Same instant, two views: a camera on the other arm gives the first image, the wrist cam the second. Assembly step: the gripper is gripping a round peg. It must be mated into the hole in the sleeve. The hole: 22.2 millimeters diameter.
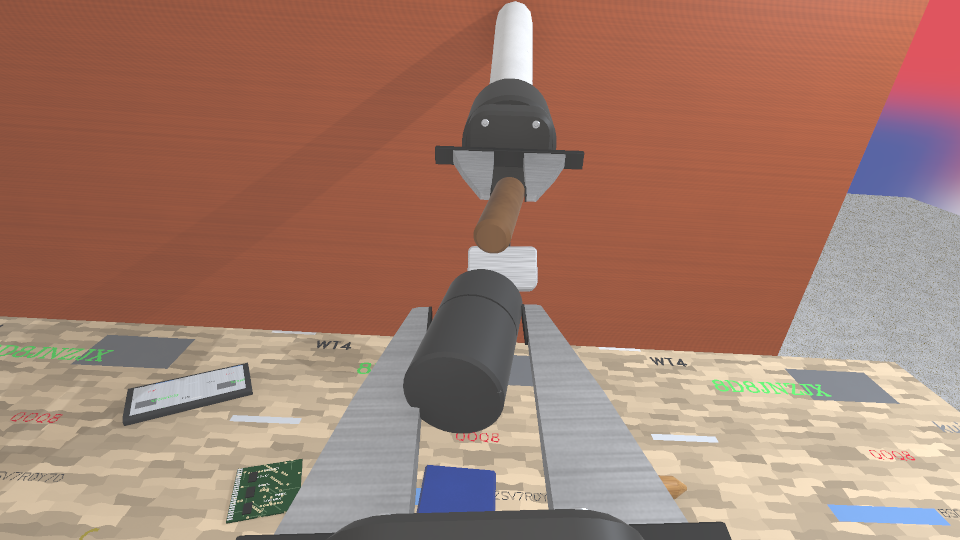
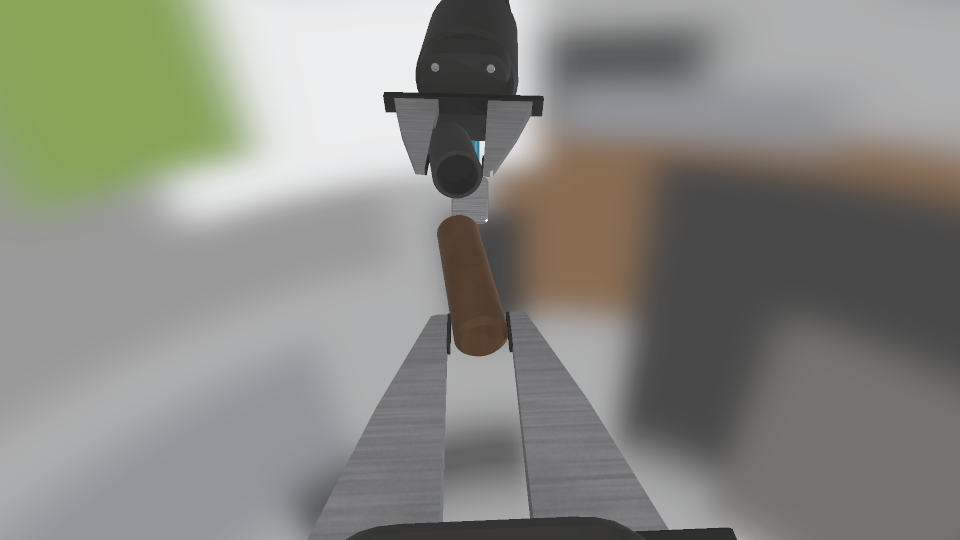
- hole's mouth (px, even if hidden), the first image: [484, 304]
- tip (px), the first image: [491, 238]
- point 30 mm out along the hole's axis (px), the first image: [496, 266]
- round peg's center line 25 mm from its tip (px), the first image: [499, 217]
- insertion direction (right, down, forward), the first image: [-0.18, 0.45, -0.88]
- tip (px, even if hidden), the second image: [457, 230]
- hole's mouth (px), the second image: [457, 175]
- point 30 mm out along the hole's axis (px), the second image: [464, 199]
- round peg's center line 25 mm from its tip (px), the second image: [465, 265]
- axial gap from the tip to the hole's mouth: 58.9 mm
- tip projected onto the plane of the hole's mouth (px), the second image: [444, 176]
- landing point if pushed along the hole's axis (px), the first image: [464, 301]
